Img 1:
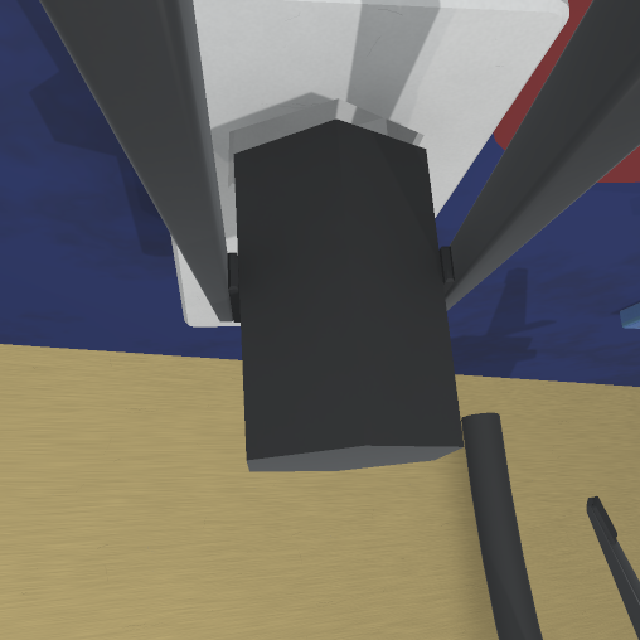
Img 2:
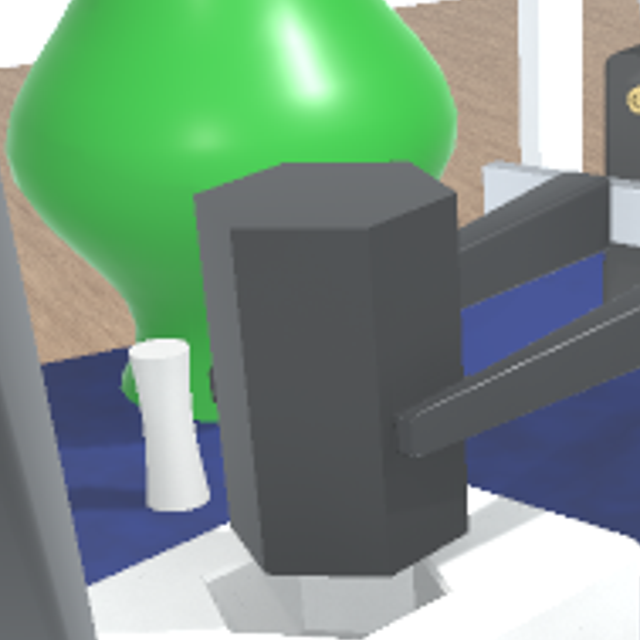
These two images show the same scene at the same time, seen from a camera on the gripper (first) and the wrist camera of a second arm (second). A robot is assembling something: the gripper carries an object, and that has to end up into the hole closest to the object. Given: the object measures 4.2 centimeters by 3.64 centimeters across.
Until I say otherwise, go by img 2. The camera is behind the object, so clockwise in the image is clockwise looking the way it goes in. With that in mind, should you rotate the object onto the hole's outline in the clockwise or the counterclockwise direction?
Rotate it in the clockwise direction.
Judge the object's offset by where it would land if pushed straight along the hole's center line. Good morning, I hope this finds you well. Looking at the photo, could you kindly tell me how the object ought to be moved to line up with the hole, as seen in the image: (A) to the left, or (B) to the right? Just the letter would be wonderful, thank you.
A
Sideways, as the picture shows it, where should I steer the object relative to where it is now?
Further left
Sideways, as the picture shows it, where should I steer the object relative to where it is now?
Further left
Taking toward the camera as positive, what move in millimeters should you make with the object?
4.7 mm
